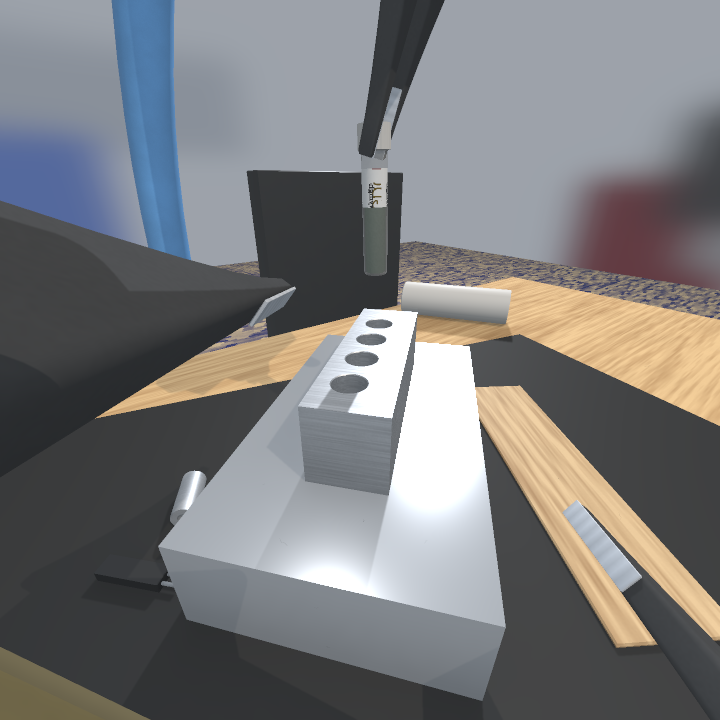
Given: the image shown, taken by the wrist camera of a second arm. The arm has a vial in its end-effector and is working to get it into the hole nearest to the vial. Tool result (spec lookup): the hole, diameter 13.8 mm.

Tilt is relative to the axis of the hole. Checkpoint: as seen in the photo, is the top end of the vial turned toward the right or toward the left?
left
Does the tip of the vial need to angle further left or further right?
Further left
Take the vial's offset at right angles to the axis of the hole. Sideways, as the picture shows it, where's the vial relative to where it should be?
Too far right
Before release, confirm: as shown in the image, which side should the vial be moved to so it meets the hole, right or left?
Left
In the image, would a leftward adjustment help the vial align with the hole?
Yes
